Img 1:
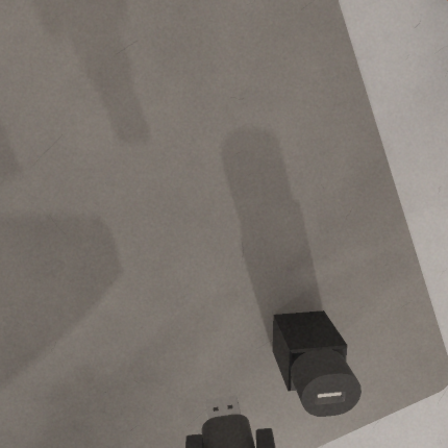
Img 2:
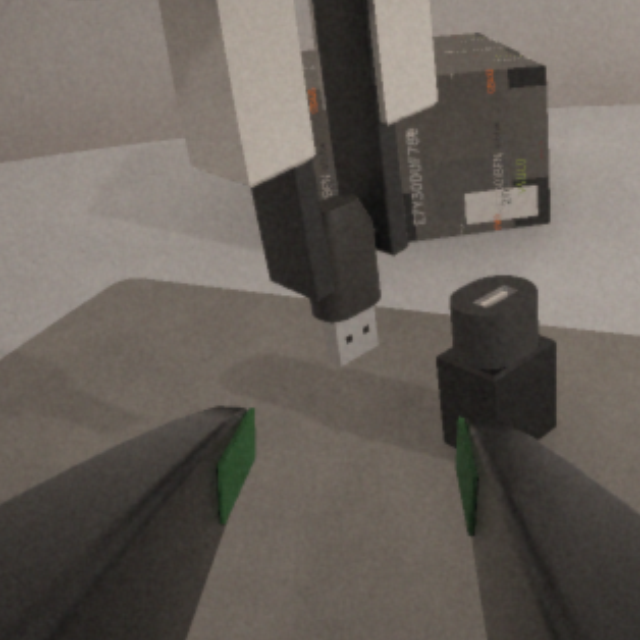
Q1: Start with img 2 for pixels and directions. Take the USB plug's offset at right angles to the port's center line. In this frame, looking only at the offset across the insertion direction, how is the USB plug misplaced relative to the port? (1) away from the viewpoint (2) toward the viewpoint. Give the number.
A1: 2
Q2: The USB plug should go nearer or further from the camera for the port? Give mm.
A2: Further, 25.9 mm.
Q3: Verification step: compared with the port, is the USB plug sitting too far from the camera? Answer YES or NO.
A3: NO
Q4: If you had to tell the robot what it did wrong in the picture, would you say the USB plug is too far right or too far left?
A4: I'd say it's too far left.
